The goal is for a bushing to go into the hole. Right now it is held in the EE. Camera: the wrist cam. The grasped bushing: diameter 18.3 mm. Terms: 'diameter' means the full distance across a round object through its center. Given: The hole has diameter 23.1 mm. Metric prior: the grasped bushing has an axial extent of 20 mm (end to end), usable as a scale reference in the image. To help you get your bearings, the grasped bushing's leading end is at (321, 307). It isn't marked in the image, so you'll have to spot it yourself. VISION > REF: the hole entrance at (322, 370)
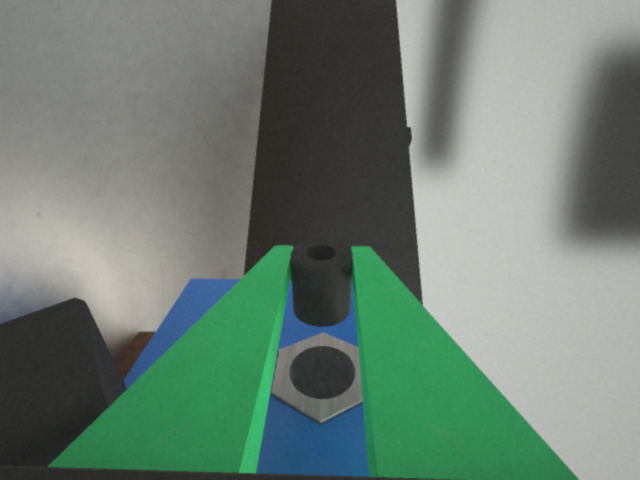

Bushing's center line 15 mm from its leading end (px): (321, 267)
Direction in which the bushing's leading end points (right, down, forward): [0.01, 0.89, 0.46]
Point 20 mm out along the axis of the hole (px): (322, 326)
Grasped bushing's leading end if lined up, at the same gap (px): (321, 310)
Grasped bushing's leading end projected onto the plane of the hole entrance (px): (322, 366)
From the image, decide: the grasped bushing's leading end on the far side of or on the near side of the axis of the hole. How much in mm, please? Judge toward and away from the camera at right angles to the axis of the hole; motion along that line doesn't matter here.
1 mm to the far side
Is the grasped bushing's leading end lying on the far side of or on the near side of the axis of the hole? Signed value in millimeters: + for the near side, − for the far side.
-1
